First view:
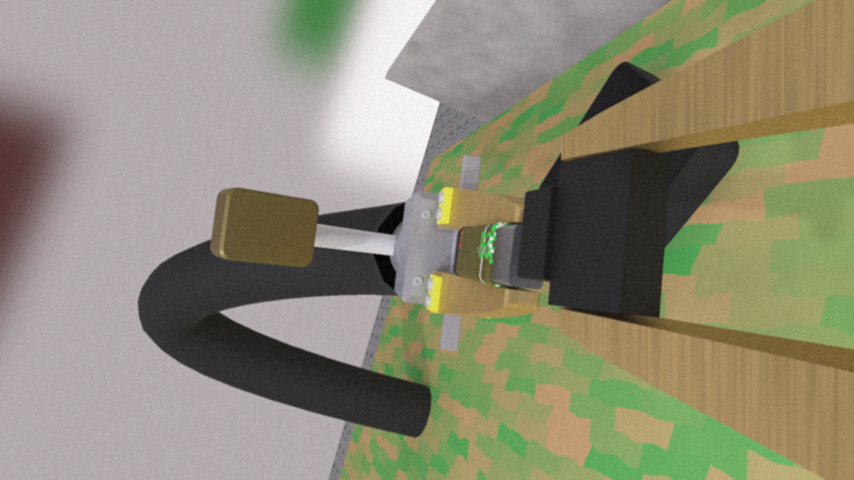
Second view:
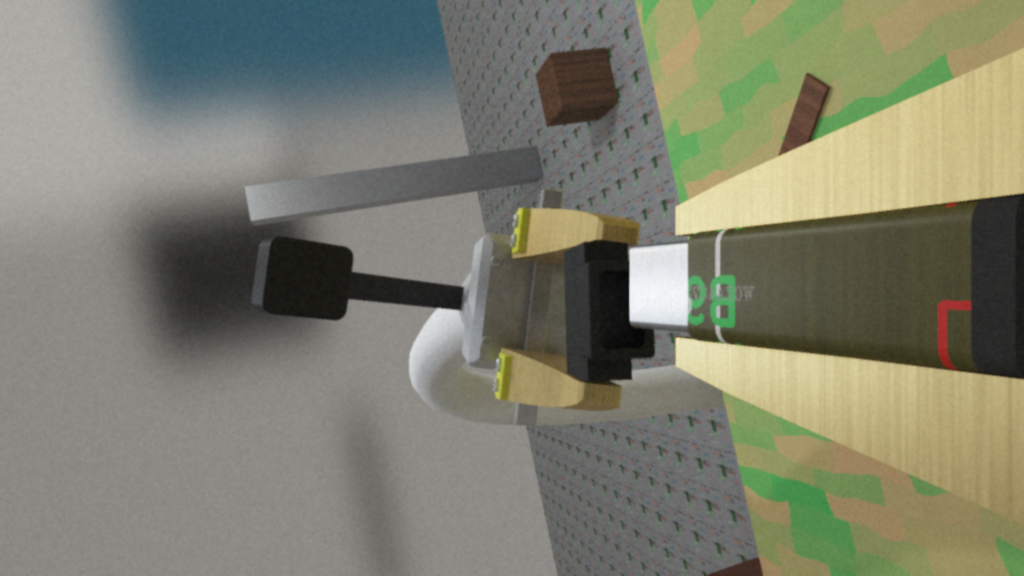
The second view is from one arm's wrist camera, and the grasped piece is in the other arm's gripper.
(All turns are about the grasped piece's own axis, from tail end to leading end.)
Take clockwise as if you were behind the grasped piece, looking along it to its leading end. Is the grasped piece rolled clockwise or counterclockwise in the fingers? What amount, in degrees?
Clockwise, 8°
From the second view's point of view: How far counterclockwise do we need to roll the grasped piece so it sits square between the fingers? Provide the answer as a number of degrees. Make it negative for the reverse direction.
-8
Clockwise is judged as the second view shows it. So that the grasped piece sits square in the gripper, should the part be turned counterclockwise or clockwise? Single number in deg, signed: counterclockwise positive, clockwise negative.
-8
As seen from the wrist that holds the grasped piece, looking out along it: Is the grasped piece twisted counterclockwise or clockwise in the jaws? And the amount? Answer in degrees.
Clockwise, 8°
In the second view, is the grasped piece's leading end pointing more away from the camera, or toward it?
Toward
